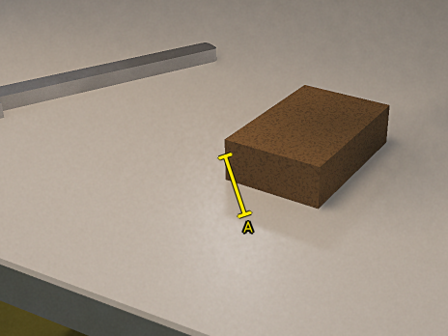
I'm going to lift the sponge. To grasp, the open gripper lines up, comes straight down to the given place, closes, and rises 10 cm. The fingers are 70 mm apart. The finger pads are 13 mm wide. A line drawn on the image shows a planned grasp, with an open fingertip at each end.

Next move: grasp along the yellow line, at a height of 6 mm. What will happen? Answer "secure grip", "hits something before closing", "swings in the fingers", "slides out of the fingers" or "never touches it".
slides out of the fingers
